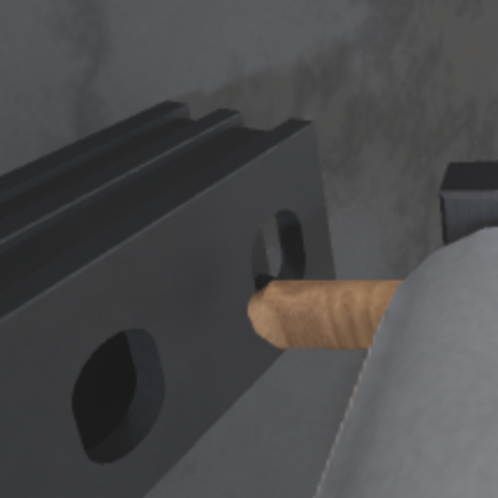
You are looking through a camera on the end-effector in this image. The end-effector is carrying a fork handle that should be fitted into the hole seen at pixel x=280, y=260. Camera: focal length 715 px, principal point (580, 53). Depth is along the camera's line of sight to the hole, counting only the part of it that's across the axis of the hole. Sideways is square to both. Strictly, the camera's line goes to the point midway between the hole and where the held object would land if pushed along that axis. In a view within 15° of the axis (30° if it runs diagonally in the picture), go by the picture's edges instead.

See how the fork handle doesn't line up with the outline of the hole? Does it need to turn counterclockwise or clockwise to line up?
clockwise
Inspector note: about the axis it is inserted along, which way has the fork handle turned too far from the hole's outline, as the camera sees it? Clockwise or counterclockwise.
counterclockwise
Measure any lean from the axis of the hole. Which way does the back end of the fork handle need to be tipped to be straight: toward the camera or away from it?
The back end needs to be tipped toward the camera.
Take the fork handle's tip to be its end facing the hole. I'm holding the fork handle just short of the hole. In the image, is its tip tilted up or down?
Down
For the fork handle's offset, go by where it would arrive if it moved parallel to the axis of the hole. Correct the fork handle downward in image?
No
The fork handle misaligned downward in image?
Yes
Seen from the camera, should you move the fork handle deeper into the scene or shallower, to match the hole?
Deeper
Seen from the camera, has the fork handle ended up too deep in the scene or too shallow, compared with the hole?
Too shallow
